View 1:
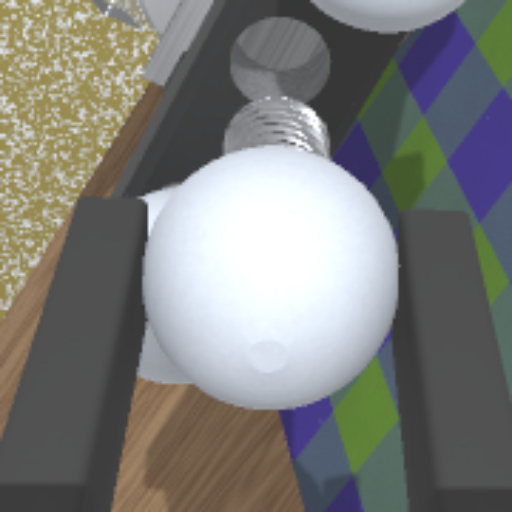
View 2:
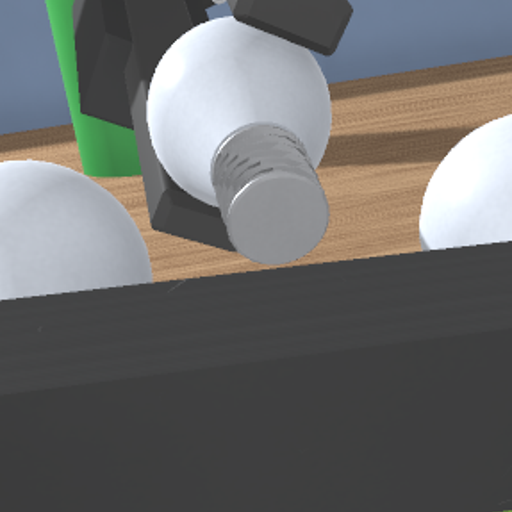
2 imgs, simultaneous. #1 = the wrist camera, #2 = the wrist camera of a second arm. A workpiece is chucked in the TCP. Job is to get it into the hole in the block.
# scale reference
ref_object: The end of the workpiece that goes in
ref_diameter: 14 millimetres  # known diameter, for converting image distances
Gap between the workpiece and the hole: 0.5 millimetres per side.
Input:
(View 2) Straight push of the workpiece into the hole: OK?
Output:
Yes. It's lined up and straight, so push it straight in.

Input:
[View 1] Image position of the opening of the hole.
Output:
x=280, y=63

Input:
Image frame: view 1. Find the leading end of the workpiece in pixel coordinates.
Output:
x=277, y=141

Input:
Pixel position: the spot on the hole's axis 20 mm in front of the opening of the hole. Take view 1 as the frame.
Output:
x=277, y=126

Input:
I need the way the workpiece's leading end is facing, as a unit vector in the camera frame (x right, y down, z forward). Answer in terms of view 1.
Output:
[-0.02, -0.39, 0.92]

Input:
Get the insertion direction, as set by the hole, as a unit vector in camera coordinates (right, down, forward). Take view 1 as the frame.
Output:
[-0.01, -0.39, 0.92]

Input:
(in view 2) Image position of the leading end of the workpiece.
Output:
x=279, y=222

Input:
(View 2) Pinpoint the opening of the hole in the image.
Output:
x=321, y=337

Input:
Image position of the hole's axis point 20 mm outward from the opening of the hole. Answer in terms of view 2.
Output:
x=286, y=239

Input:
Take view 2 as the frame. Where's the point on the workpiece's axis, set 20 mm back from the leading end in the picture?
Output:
x=252, y=149

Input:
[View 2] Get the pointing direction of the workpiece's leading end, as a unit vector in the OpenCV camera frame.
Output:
[0.20, 0.68, -0.71]

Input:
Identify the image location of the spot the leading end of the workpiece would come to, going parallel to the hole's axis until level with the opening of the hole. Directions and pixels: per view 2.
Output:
x=321, y=337

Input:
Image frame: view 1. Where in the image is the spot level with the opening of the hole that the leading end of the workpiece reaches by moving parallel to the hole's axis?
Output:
x=280, y=63
